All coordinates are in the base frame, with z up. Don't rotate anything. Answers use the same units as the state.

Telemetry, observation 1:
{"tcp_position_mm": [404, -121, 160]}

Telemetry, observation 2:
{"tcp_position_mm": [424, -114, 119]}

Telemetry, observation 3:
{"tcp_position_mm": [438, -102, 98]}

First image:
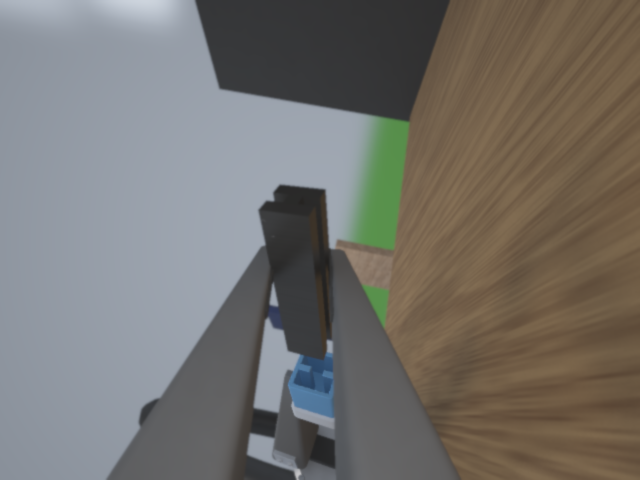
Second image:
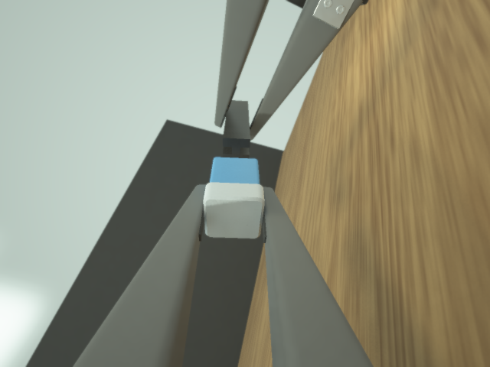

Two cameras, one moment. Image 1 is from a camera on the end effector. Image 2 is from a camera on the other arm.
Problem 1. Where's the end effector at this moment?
[438, -102, 98]
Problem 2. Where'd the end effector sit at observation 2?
[424, -114, 119]
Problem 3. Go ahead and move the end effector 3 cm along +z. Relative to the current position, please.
[0, 0, 30]
